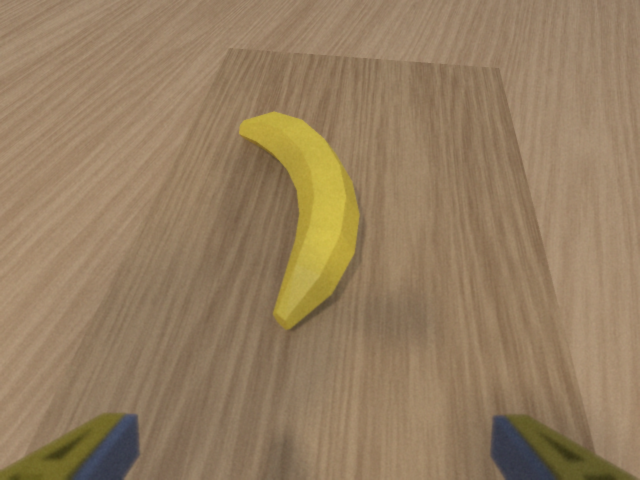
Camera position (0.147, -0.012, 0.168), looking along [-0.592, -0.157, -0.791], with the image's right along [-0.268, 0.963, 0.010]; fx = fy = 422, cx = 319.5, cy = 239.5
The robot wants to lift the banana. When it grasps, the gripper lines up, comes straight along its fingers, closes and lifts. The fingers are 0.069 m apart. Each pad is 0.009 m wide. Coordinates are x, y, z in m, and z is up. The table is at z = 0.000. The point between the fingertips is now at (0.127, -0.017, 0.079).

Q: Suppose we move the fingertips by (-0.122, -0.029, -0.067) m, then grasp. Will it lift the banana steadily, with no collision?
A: Yes

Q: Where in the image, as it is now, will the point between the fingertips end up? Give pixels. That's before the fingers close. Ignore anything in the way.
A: (326, 199)

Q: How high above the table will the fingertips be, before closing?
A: 0.012 m

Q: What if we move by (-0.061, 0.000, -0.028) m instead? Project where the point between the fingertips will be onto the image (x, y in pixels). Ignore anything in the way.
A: (365, 266)

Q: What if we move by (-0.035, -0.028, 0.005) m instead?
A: (245, 248)

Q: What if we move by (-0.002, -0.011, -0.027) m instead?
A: (277, 437)
